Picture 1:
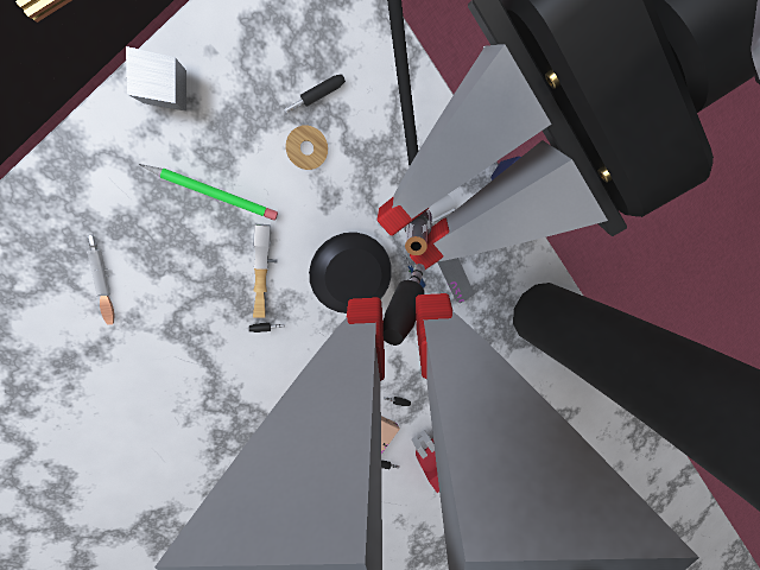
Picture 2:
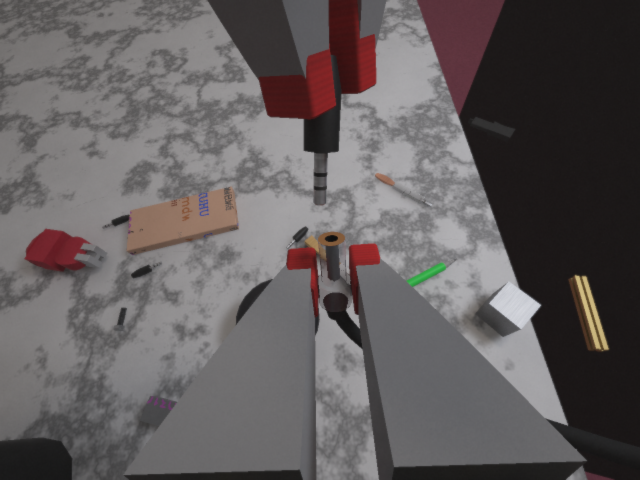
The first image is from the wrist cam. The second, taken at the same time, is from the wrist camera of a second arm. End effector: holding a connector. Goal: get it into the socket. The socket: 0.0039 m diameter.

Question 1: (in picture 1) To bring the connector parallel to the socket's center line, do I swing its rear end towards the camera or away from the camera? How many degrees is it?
Towards, 1°

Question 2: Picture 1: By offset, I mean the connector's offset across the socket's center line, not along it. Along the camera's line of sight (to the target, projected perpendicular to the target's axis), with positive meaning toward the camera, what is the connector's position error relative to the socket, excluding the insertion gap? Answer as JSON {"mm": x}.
{"mm": -1.6}

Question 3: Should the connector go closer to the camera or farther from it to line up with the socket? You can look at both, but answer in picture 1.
Closer

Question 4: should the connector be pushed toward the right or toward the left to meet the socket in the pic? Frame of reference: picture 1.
toward the left

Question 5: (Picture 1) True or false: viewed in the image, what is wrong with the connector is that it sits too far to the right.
True

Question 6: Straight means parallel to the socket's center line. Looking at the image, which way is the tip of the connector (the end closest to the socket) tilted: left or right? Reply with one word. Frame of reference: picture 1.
right

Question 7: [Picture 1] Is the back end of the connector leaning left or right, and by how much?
Left, 10°
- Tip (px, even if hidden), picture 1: [420, 267]
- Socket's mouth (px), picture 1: [415, 246]
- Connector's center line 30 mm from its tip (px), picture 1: [396, 326]
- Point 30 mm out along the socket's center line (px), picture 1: [410, 296]
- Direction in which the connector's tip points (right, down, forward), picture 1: [0.31, -0.57, 0.76]
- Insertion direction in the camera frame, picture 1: [0.14, -0.58, 0.80]
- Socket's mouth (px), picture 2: [331, 238]
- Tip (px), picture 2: [319, 204]
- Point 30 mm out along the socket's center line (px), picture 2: [324, 131]
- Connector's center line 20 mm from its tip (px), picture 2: [321, 125]
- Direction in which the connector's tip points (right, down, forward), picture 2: [-0.02, 0.92, 0.39]
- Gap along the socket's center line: 11.3 mm
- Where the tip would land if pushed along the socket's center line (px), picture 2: [322, 240]
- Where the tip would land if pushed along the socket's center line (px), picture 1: [421, 250]

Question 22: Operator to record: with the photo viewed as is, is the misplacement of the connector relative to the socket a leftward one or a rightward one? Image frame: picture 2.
Leftward
